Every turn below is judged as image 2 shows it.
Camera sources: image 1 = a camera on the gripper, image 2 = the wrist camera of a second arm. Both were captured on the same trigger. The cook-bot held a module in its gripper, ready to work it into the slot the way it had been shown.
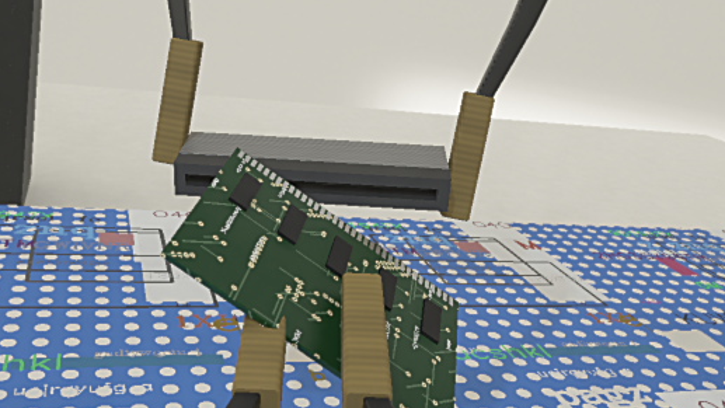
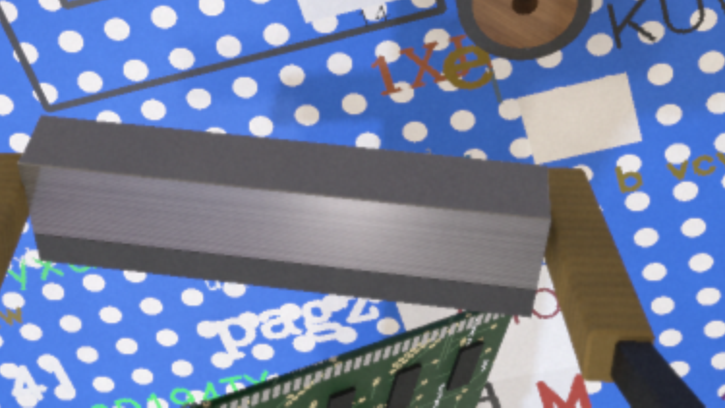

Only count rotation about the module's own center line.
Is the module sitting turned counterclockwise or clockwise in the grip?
Counterclockwise

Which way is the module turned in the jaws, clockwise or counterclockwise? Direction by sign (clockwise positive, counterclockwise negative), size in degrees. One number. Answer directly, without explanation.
-32
